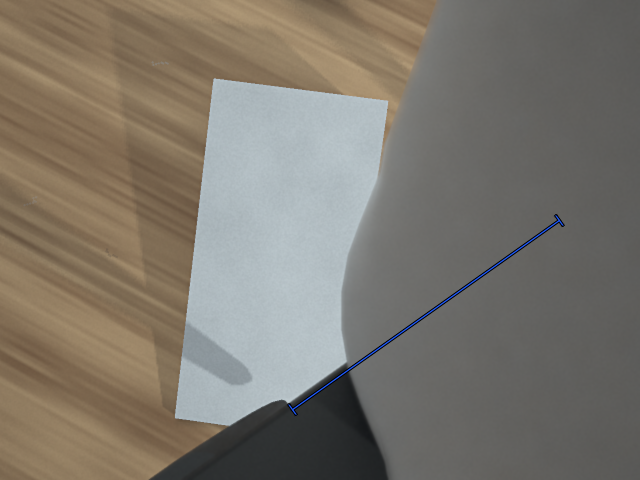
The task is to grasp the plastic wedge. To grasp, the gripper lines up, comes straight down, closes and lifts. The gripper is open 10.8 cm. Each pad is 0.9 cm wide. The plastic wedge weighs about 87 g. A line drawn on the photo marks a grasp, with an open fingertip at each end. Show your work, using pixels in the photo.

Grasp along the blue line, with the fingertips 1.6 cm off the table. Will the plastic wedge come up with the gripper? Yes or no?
Open fingertips: (292, 409) and (559, 220)
Way in: clear.
Between the pads: nothing. They close 0.7 cm short of it.
Answer: No
